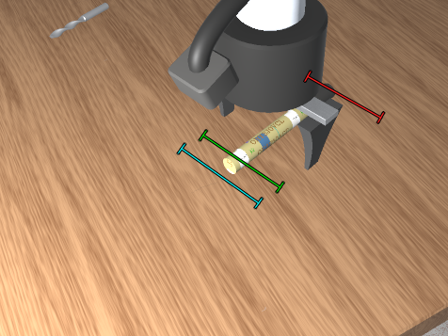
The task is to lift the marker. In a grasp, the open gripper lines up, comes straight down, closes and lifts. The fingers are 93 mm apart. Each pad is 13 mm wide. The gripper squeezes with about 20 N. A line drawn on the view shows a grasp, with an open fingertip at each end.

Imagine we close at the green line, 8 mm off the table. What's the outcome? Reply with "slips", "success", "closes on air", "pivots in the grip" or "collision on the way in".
success
